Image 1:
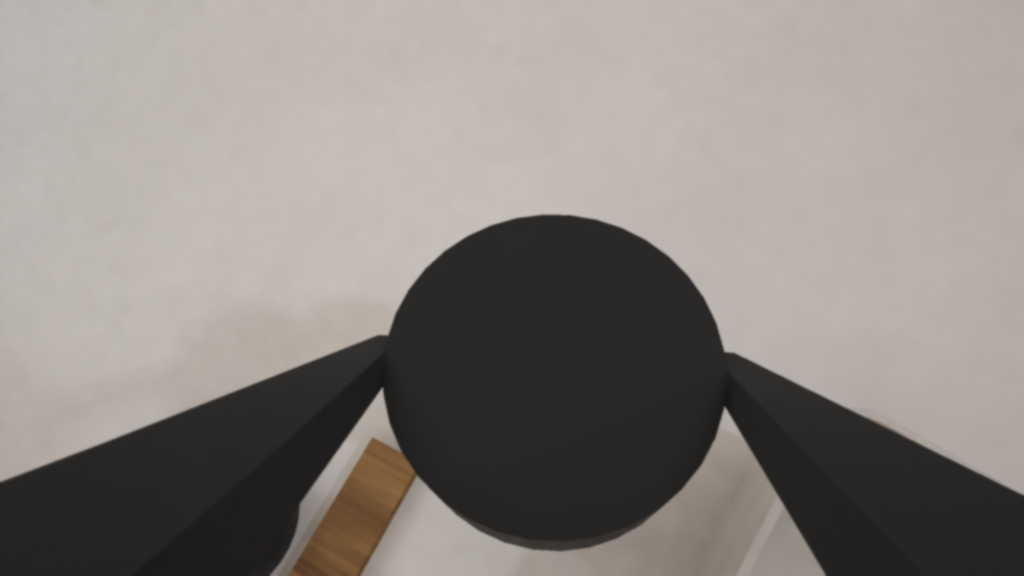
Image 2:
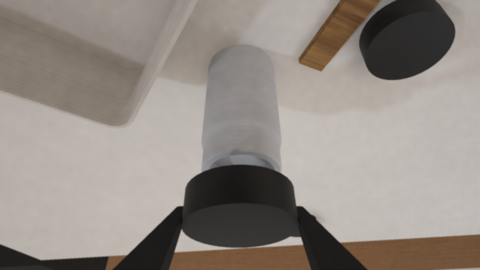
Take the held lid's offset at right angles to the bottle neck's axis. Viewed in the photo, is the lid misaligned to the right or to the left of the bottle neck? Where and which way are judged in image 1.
Right
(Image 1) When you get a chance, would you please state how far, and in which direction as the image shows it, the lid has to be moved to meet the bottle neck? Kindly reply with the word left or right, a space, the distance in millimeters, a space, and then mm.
left 1.1 mm
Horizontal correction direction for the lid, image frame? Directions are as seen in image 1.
left
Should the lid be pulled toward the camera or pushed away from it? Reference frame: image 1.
pushed
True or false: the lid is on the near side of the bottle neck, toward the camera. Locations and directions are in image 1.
True
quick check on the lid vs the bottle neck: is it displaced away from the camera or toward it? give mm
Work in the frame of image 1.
toward the camera, 22.3 mm
